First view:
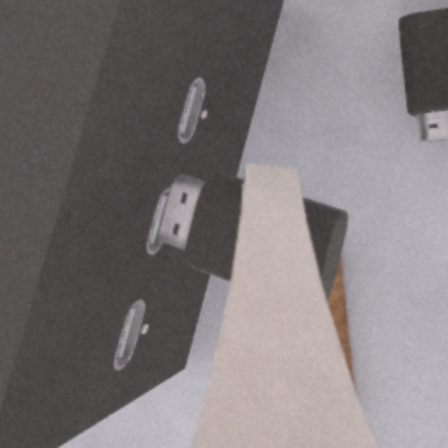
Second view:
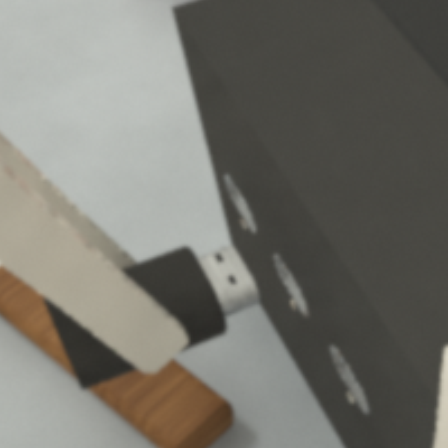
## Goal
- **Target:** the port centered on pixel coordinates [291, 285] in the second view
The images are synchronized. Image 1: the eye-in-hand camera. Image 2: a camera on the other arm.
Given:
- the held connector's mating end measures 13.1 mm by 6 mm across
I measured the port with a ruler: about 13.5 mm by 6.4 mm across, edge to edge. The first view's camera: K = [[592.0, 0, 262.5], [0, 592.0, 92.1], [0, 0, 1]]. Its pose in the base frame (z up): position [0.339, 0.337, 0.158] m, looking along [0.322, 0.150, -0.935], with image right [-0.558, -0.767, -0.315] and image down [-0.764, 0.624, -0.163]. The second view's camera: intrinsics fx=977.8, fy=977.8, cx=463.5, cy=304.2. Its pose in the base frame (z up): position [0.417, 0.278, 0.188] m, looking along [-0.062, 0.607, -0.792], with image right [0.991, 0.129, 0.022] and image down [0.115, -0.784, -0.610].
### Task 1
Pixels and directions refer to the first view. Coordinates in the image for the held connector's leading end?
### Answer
(172, 207)
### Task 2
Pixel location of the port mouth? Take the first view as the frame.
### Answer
(161, 220)
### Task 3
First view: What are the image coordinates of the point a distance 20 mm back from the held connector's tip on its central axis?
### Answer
(268, 239)
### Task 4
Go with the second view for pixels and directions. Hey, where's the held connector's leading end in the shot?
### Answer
(246, 273)
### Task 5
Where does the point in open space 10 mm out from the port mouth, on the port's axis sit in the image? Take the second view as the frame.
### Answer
(242, 305)
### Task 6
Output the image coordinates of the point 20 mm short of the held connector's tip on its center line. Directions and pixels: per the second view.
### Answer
(133, 316)
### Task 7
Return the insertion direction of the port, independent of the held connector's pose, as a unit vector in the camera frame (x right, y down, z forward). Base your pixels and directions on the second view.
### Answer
[0.86, -0.39, 0.33]
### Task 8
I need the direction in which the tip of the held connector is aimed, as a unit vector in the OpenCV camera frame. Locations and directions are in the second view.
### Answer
[0.86, -0.37, 0.35]
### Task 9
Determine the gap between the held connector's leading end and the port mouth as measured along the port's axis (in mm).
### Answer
9
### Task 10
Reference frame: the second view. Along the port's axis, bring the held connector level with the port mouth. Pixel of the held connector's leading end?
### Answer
(294, 253)
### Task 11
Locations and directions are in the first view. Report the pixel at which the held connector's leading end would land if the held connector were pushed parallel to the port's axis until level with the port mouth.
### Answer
(131, 194)
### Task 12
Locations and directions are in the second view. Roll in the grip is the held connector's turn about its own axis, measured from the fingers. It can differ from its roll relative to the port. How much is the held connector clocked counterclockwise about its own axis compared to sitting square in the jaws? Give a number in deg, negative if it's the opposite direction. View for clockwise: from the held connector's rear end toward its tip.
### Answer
-20
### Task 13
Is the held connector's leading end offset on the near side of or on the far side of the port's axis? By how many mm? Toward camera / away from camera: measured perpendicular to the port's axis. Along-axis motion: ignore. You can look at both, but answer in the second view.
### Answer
16 mm to the near side
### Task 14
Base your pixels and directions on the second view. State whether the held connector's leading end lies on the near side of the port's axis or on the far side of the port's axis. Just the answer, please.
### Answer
near side
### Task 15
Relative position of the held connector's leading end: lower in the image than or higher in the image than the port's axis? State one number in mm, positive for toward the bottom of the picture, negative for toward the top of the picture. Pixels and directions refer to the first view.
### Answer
-3
